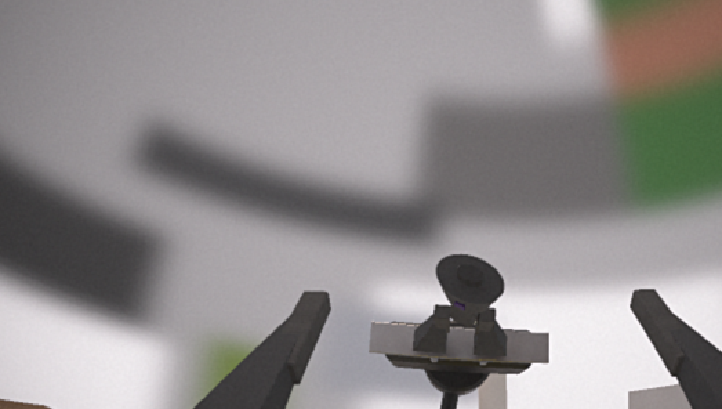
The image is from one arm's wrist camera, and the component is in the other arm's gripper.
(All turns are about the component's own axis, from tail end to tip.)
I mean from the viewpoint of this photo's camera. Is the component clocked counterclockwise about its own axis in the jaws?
no

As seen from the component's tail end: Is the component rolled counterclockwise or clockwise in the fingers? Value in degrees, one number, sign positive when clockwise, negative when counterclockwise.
-20
